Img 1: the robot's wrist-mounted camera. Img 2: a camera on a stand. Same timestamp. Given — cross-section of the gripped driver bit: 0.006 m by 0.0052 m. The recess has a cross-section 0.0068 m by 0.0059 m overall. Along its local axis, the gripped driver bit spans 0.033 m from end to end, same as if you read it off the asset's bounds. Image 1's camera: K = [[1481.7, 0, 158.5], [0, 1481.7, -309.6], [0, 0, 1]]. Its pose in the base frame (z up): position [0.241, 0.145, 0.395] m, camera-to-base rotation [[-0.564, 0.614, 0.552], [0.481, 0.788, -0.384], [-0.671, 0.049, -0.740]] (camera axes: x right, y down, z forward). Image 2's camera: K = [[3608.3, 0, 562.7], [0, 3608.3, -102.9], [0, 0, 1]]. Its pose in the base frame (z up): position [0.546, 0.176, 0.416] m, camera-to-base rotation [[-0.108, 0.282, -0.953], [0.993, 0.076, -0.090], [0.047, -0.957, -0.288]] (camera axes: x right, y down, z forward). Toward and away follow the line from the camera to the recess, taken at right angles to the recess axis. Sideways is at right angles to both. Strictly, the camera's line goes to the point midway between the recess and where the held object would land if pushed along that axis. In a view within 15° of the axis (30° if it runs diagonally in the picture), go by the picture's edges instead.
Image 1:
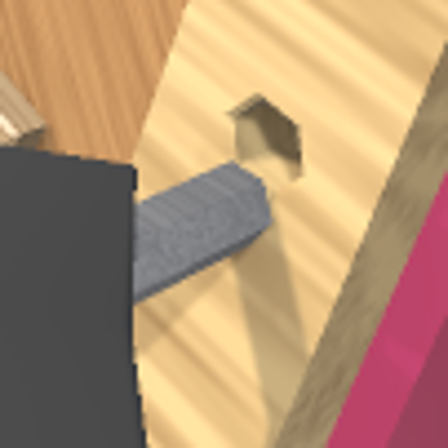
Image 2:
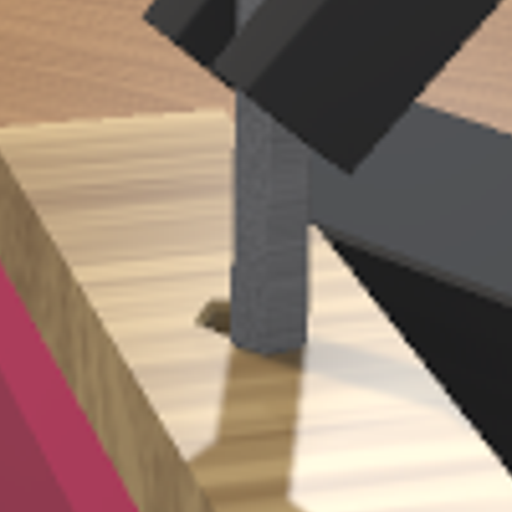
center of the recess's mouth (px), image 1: x=263, y=148
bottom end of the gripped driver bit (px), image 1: x=244, y=201
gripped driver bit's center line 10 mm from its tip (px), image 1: x=149, y=246
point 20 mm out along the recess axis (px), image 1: x=59, y=239
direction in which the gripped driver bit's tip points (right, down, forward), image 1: [0.67, -0.05, 0.74]
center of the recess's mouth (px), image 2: x=248, y=317
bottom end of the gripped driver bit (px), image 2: x=269, y=340
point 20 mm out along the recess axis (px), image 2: x=255, y=48
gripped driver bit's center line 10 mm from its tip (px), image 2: x=272, y=205
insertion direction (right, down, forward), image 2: [-0.05, 0.96, 0.29]
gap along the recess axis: 0 mm
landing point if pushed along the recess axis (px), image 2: x=269, y=342
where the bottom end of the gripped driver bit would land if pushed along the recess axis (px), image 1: x=245, y=200
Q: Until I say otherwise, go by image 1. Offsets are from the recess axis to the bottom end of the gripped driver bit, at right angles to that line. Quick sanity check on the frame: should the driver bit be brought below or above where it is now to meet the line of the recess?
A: Above
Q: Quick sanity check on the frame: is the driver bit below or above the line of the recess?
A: Below
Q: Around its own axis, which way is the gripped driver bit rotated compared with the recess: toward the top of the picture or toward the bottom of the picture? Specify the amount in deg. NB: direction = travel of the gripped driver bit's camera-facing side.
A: 10° up
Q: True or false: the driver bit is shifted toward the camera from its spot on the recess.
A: False
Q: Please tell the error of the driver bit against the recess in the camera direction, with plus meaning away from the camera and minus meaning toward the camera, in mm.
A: +4 mm
